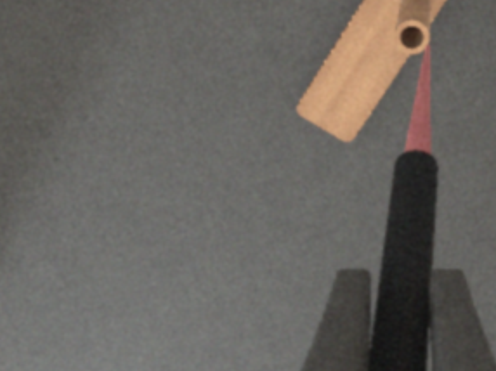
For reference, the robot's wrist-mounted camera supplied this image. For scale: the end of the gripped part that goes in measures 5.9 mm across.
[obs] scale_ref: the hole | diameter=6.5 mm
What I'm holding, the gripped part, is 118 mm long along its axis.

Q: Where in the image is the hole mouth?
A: (411, 37)

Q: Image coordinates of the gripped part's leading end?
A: (427, 46)

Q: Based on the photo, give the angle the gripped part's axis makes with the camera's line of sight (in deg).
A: 27

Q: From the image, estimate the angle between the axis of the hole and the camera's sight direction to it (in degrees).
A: 16

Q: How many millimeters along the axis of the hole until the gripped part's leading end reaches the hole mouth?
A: 3.1 mm

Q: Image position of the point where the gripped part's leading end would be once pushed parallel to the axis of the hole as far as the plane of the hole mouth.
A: (427, 42)

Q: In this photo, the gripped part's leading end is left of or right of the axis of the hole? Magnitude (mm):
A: 4.4 mm right

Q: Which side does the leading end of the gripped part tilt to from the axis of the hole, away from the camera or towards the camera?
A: towards

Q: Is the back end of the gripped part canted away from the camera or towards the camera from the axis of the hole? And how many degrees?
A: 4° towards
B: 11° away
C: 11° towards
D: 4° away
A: B

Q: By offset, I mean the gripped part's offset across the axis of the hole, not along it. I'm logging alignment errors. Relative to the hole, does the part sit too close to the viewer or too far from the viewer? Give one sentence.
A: It sits too far from the viewer.

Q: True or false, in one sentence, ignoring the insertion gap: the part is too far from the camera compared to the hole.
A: True, it is too far from the camera.

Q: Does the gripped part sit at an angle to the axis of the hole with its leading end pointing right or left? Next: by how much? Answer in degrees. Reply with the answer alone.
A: 1° right
